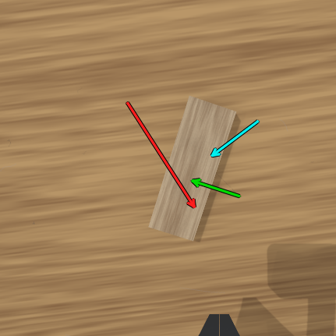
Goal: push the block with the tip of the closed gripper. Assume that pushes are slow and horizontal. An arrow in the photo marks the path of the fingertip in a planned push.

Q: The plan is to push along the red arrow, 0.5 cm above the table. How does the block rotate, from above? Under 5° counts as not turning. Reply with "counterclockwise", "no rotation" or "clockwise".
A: counterclockwise
